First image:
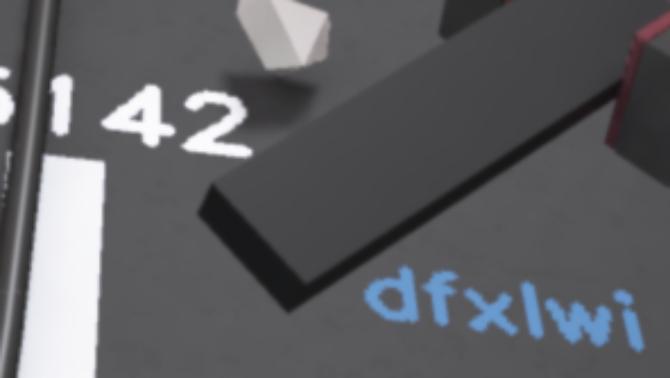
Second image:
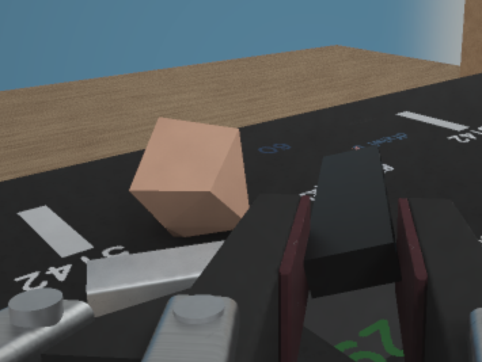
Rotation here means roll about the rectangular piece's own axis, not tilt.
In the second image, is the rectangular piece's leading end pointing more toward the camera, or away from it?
away
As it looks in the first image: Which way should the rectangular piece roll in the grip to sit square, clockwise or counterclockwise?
counterclockwise
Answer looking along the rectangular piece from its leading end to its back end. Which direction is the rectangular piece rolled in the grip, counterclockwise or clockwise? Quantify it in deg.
clockwise, 14.3 degrees
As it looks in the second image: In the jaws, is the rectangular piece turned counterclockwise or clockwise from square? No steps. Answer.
counterclockwise
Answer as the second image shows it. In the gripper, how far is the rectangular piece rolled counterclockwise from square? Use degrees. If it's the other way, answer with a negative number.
14.3
